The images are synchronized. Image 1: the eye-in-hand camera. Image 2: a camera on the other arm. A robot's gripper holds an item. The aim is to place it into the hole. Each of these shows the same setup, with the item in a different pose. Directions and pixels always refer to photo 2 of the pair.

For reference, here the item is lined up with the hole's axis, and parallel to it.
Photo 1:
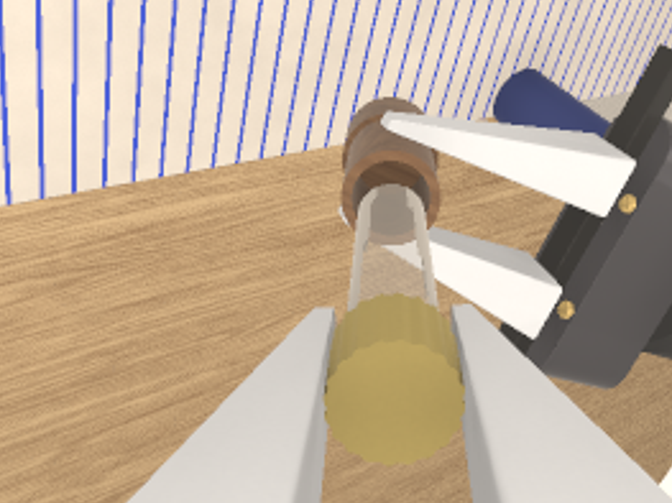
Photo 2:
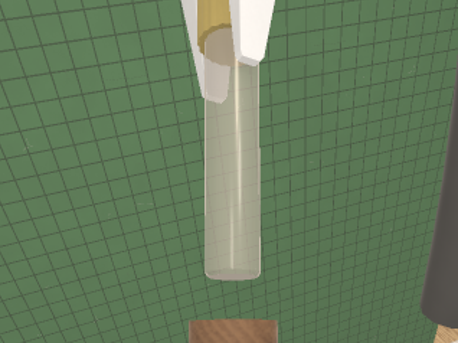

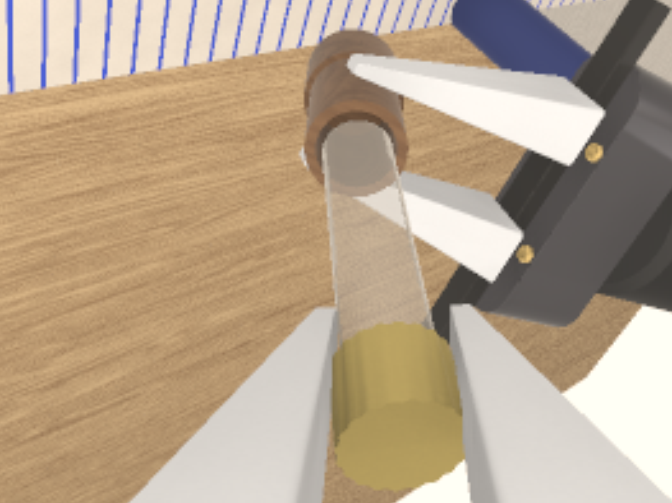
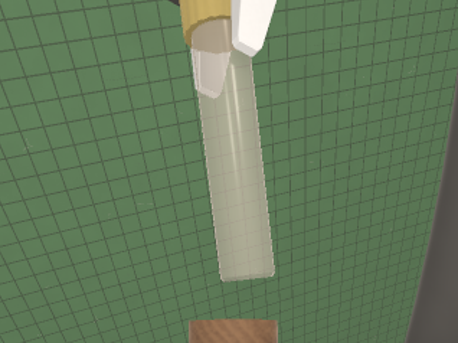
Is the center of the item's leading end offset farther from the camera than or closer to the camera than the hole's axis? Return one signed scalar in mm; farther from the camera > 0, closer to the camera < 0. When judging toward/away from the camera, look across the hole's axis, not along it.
+2
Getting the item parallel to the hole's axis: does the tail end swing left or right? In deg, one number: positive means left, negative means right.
-6
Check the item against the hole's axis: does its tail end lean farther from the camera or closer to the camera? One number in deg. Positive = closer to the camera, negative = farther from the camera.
+8
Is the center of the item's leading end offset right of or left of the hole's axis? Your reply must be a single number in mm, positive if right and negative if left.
+4

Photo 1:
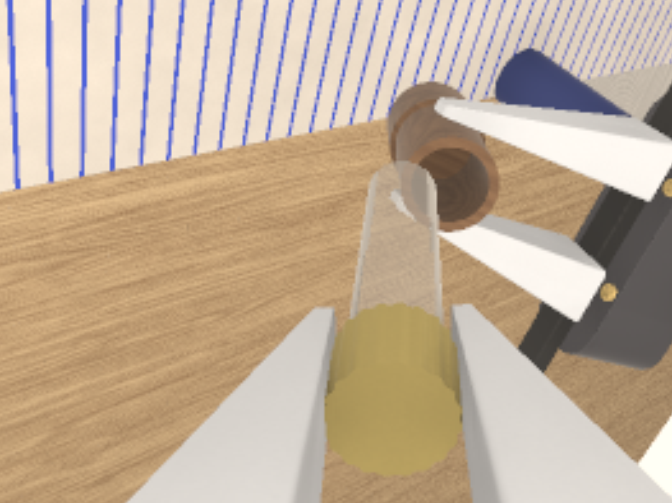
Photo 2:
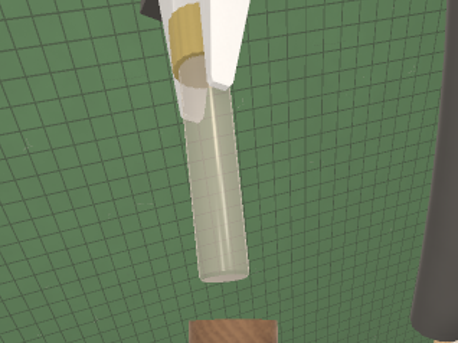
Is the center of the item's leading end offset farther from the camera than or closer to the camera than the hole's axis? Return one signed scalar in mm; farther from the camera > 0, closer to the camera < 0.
+11
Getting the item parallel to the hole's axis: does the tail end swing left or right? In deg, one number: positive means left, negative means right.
-6
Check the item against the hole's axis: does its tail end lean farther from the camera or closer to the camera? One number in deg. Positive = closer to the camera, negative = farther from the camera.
-1
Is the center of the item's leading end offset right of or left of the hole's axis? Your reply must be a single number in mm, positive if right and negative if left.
-2
